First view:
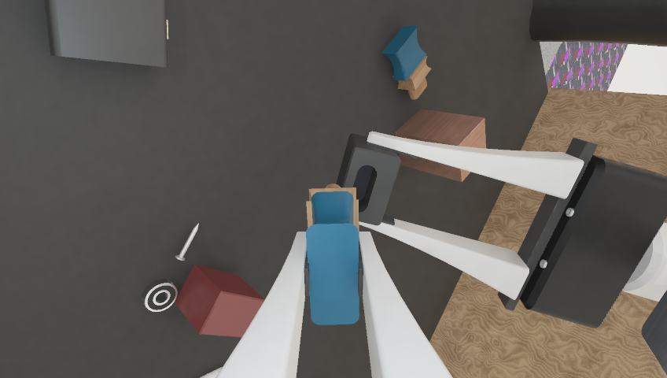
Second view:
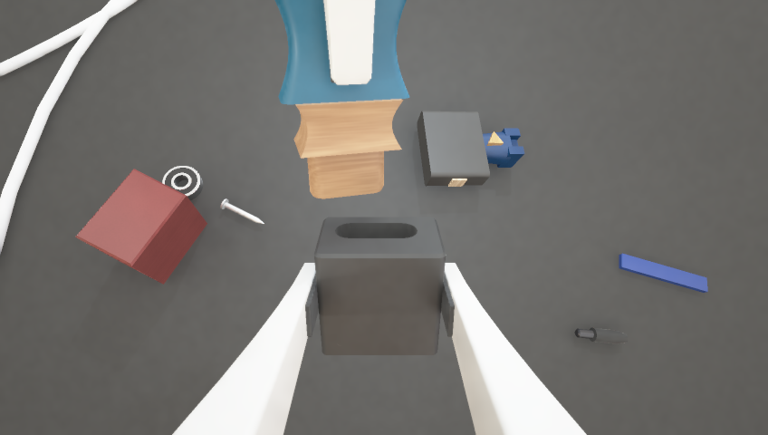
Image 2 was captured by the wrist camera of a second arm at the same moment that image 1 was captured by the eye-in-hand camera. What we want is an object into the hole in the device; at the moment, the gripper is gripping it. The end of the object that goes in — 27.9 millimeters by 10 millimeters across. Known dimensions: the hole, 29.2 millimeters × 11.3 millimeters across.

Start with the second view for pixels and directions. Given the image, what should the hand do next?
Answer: Roll the object 16° clockwise, as seen from its back end. Shift the object 10 mm right and 15 mm to the near side. Then push it straight in.
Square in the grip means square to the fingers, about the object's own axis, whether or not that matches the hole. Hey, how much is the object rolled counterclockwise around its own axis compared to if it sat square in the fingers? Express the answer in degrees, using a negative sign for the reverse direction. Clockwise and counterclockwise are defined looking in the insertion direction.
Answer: 2
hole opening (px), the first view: [362, 189]
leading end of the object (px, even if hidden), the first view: [333, 206]
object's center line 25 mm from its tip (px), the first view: [333, 226]
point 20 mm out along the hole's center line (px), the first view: [365, 202]
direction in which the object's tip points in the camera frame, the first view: [0.00, -0.32, 0.95]
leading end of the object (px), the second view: [347, 191]
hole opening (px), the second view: [376, 230]
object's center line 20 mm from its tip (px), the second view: [345, 139]
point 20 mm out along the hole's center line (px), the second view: [376, 177]
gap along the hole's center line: 9 mm
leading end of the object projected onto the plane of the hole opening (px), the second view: [348, 212]
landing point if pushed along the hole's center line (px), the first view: [333, 200]
